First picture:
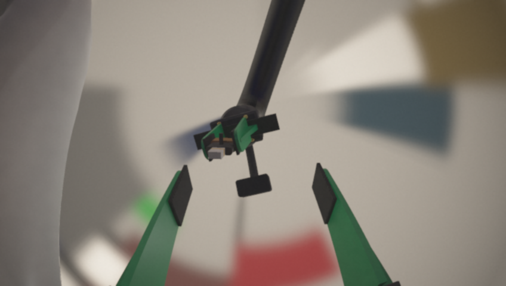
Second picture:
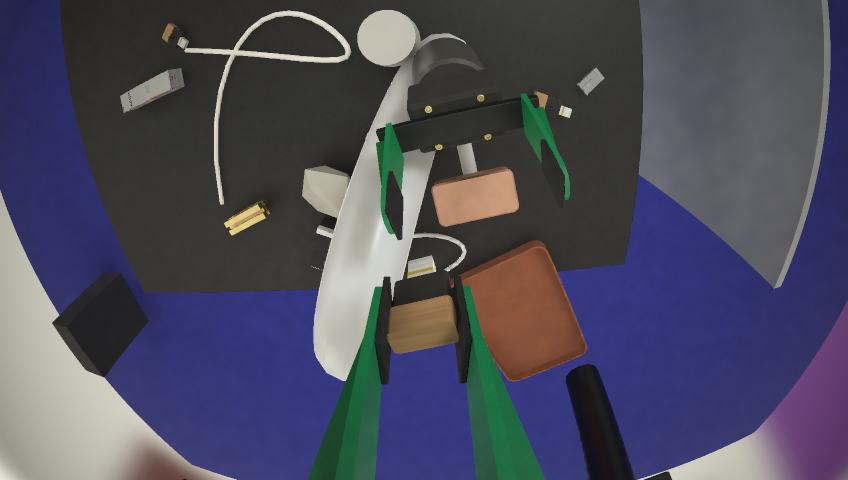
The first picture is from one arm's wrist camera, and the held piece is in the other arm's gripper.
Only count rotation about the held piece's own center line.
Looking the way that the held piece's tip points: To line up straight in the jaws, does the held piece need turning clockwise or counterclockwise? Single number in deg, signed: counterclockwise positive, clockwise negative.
-15
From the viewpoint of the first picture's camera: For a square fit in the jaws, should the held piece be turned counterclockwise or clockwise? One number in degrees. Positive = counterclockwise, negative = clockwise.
15
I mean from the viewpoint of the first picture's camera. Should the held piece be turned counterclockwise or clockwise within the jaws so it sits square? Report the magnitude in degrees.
counterclockwise, 15°
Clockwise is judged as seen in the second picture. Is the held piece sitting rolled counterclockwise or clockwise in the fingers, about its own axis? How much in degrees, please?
counterclockwise, 15°
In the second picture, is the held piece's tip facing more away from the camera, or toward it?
away
